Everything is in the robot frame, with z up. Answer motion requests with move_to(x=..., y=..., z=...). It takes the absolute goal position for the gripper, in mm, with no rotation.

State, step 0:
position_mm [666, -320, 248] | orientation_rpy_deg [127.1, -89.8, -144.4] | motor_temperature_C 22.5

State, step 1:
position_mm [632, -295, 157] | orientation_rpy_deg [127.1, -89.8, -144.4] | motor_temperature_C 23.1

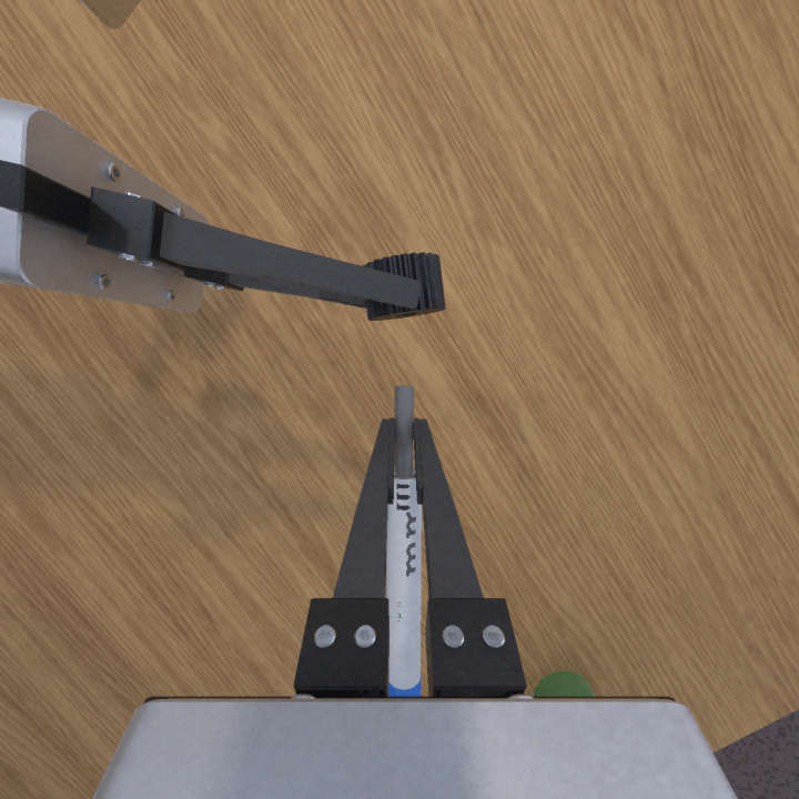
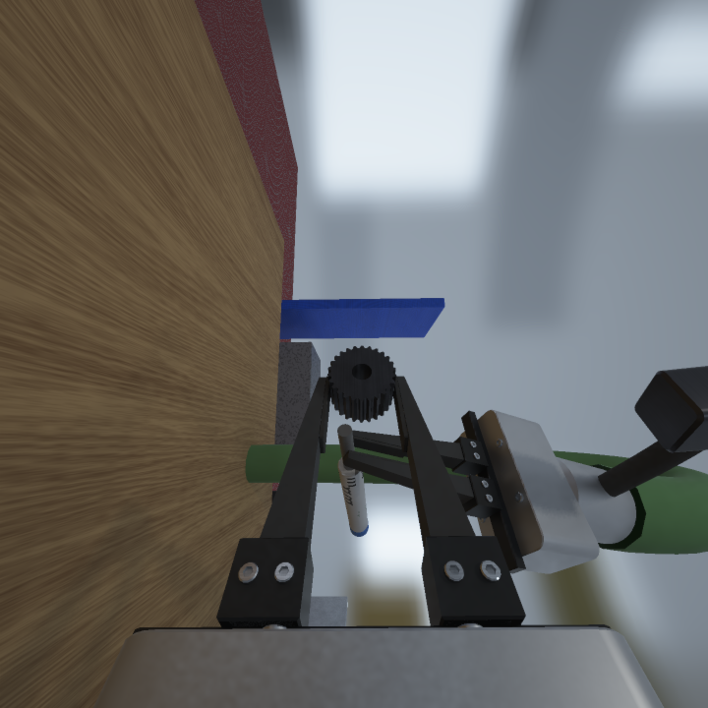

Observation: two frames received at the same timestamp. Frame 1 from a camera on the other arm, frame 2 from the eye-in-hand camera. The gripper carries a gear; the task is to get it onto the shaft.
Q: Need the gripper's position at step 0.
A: [666, -320, 248]

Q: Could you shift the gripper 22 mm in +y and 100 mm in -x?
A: move_to(x=532, y=-273, z=157)

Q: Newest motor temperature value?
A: 23.1 C
